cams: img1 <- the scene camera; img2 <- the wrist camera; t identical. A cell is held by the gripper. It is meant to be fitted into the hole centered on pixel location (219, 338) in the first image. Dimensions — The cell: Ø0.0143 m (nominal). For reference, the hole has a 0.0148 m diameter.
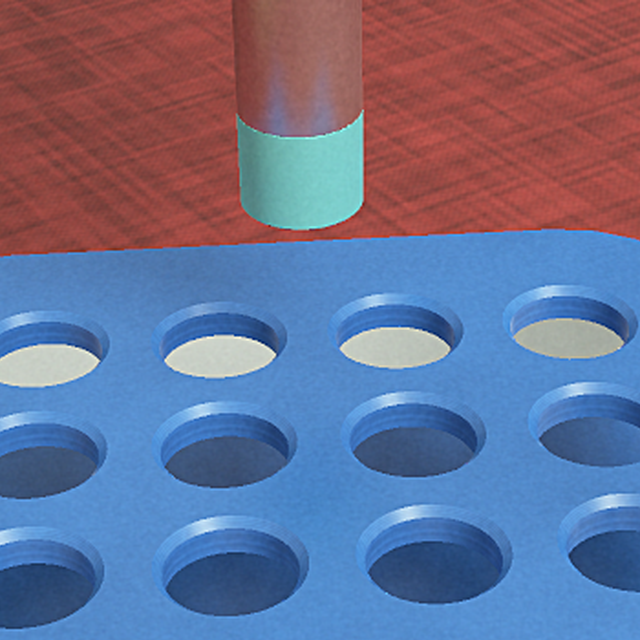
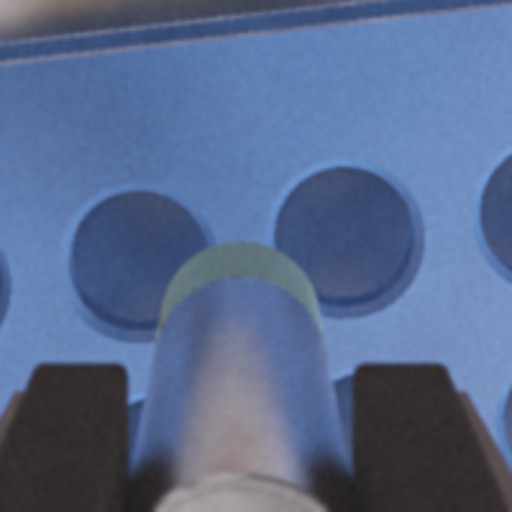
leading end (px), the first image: (302, 200)
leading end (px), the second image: (240, 319)
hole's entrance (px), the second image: (138, 263)
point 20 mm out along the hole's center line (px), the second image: (121, 323)
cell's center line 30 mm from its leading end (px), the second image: (240, 455)
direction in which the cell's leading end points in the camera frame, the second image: [0.00, 0.00, 1.00]
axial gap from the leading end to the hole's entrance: 19.3 mm
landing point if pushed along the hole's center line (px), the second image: (240, 261)
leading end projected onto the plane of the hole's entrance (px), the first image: (305, 339)
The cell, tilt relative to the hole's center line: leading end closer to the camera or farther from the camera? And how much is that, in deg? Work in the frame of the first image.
0 degrees
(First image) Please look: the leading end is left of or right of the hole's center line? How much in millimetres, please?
right, 10.6 mm
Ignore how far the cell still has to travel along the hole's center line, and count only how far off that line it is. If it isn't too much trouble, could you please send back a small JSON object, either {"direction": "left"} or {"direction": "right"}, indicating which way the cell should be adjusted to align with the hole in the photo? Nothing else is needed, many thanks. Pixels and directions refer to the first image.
{"direction": "left"}
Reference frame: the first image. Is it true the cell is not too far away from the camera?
Yes
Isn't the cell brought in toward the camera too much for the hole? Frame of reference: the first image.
Yes
